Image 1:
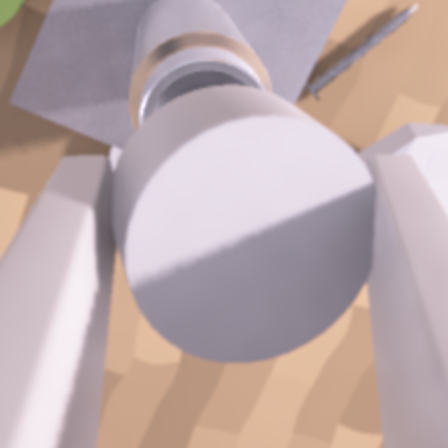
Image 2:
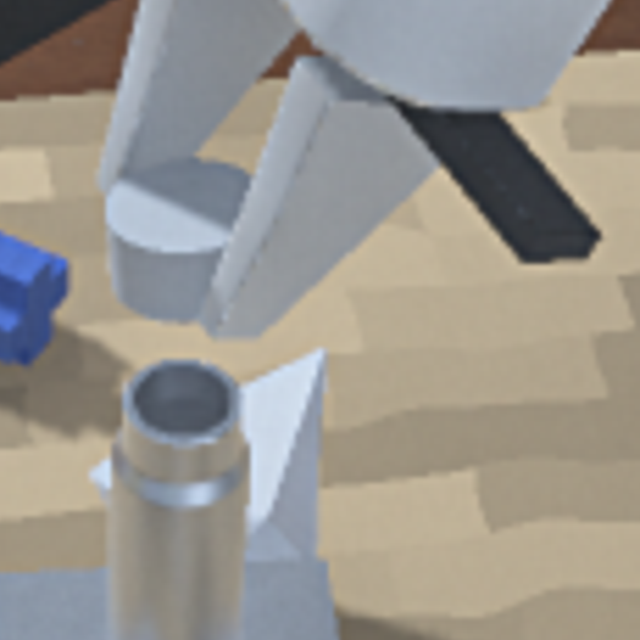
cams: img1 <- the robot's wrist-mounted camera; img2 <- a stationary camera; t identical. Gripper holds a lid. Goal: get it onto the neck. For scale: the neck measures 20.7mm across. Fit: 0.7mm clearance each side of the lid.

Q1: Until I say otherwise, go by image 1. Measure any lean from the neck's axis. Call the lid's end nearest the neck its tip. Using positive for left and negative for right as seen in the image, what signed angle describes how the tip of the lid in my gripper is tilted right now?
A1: 9°

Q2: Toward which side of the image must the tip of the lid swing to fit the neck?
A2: Right

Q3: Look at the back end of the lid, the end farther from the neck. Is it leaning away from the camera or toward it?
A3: Away
